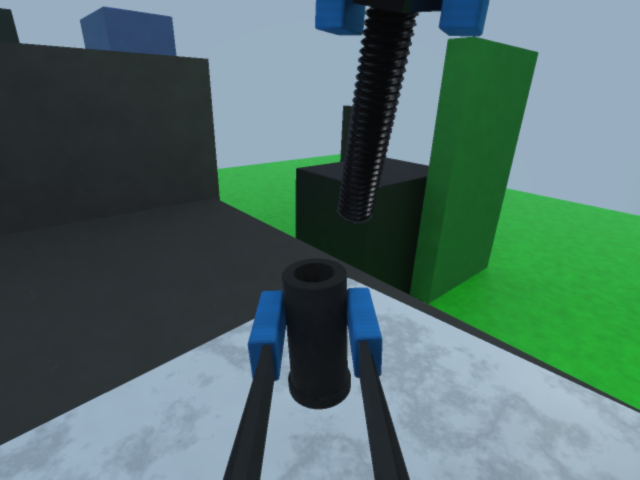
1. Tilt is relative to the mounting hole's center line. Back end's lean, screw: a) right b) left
a
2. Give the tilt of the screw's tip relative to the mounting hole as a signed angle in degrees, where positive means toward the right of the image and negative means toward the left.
-7°
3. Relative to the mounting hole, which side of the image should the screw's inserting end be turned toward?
Right
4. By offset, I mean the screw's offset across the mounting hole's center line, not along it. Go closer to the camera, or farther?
Closer.
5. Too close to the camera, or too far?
Too far.
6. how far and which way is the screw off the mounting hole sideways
18 mm right
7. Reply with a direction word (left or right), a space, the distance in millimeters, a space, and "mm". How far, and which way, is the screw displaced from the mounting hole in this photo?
right 18 mm
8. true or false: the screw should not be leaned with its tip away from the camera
true
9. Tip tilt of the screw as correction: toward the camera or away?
As correction, the tip should be tilted 20° toward the camera.
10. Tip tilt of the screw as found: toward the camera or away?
As found, the tip is tilted 20° away from the camera.
